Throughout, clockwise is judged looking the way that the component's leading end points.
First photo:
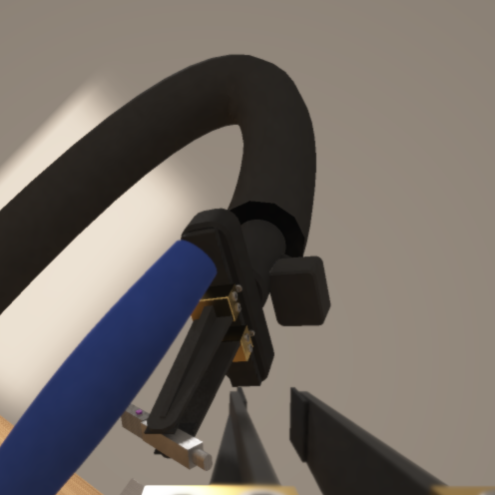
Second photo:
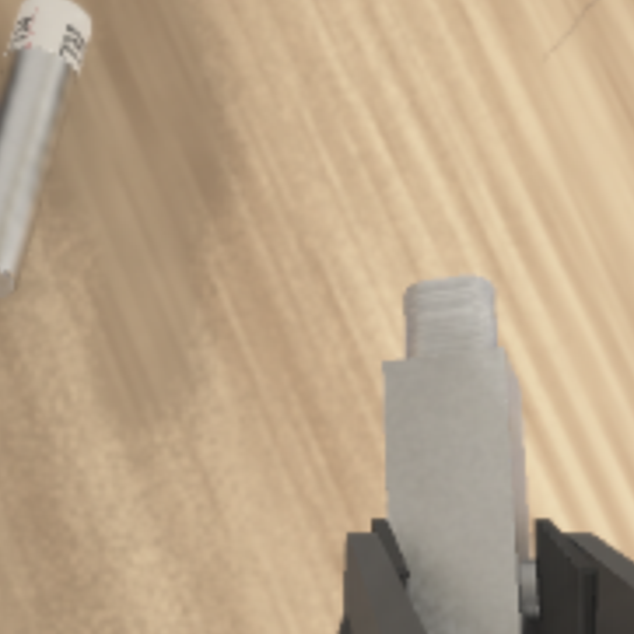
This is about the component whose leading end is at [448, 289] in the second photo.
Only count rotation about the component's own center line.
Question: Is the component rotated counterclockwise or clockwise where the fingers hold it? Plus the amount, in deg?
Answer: counterclockwise, 17 deg
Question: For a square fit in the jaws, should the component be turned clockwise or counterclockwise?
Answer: clockwise
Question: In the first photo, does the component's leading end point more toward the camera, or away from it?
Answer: toward
